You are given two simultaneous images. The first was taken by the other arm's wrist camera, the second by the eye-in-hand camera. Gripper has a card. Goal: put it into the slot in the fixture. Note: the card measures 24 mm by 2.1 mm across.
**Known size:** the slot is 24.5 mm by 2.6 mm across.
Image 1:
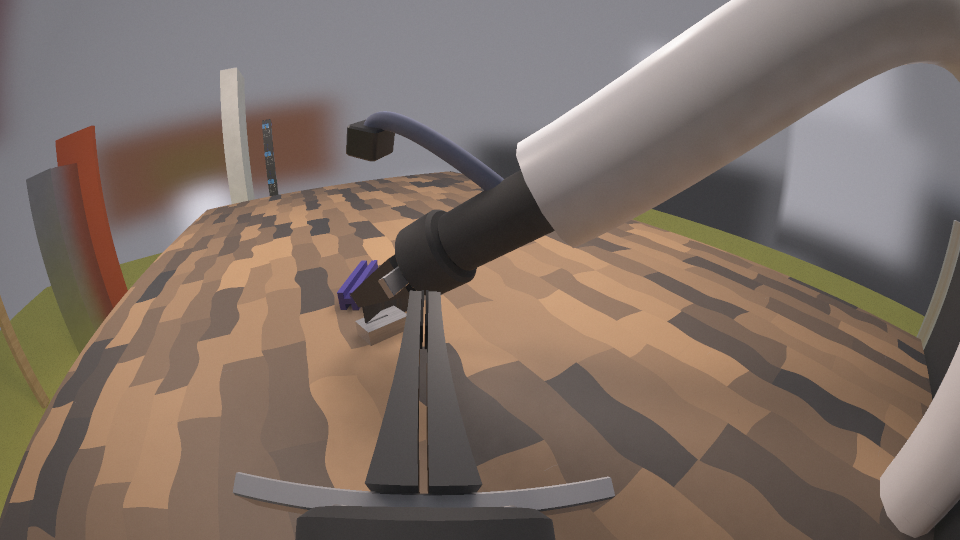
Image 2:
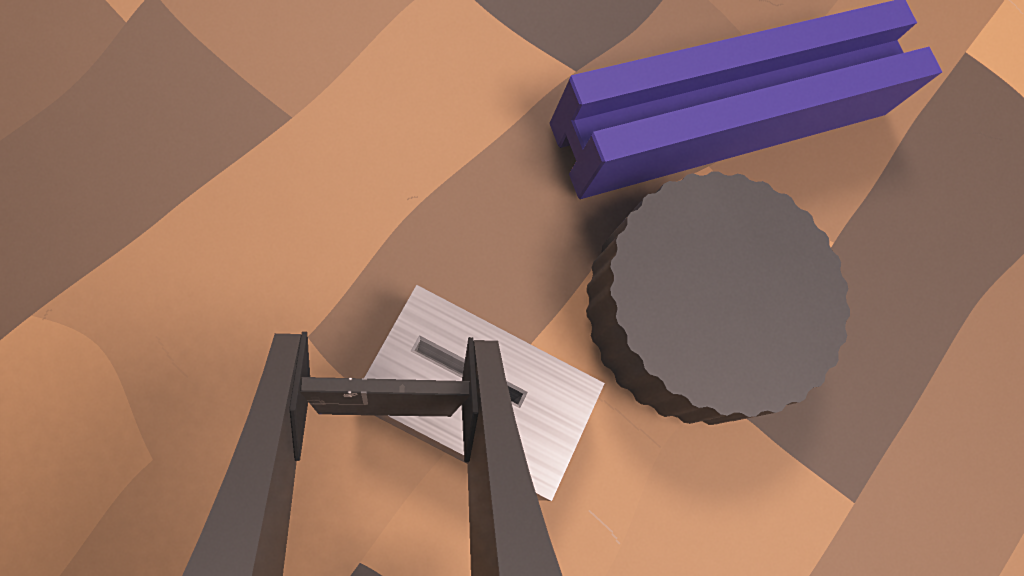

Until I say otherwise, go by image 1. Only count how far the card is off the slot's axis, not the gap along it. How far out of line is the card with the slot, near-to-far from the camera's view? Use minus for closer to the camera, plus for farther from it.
-19.3 mm
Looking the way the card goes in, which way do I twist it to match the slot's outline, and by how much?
Clockwise, 26°
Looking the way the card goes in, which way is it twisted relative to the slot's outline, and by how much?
Counterclockwise, 26°
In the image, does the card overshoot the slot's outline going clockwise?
No.
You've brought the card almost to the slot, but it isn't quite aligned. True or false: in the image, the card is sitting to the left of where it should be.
True
